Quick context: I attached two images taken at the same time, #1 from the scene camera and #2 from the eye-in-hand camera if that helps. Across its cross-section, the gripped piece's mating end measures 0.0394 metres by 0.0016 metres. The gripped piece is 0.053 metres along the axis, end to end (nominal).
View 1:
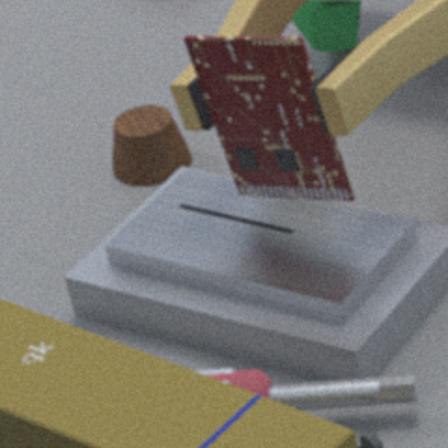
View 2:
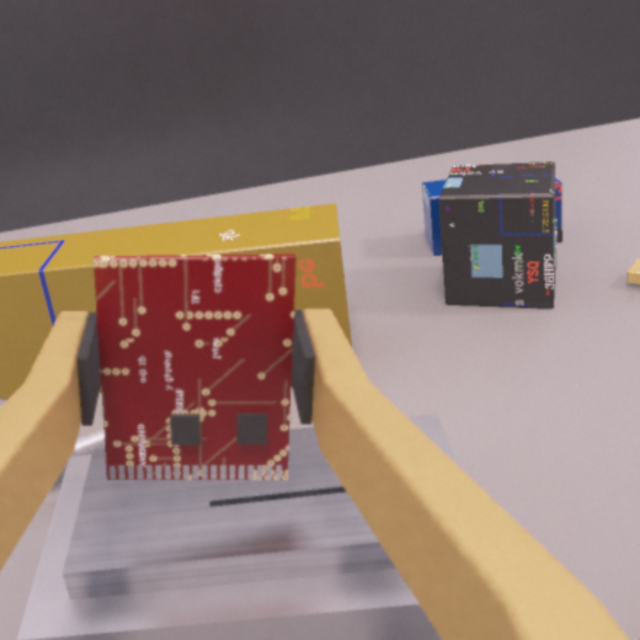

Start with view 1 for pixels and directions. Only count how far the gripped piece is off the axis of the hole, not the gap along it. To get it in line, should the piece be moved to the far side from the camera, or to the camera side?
To the far side from the camera, 10.5 mm.
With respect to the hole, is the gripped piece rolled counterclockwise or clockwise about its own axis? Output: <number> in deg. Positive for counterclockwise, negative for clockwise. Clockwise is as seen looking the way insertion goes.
2.0
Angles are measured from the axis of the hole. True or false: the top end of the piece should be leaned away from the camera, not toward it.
False
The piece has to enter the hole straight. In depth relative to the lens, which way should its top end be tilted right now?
Toward the lens
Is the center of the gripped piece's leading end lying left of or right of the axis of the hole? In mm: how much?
Right, 18.5 mm
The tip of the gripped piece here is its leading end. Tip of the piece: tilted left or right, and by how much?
Right by 7.0°
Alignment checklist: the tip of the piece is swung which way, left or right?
right
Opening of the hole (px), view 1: (235, 218)
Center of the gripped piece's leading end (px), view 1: (296, 197)
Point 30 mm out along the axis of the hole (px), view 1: (217, 132)
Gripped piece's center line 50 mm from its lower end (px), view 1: (244, 45)
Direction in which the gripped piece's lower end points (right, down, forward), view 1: [0.22, 0.82, 0.53]
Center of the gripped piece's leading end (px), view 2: (196, 478)
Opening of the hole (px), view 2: (296, 494)
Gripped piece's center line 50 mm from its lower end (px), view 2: (194, 268)
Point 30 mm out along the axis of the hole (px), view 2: (279, 379)
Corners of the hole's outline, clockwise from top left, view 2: (209, 501), (386, 481), (387, 487), (209, 507)
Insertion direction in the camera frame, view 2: [0.18, 0.92, 0.35]
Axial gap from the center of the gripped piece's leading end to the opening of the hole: 10.1 mm
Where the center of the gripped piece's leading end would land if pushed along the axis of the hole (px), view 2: (204, 515)
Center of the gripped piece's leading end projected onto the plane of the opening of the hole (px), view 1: (302, 226)
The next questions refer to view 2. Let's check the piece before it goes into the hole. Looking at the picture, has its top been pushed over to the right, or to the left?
Right
